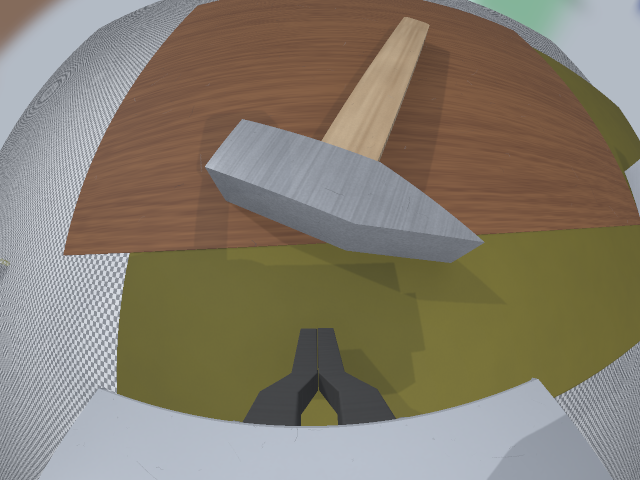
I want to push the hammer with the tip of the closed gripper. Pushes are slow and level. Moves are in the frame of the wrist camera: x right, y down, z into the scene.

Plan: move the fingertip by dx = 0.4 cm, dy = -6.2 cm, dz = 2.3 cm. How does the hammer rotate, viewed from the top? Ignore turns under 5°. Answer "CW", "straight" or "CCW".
straight
